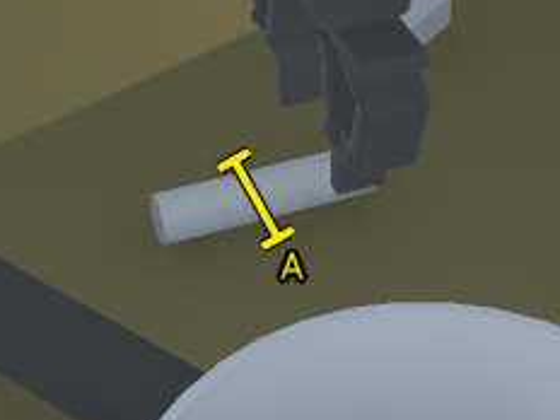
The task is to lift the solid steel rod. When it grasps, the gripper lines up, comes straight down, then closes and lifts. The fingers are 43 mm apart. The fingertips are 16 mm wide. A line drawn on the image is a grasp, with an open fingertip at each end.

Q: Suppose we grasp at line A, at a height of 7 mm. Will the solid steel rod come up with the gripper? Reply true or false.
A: true
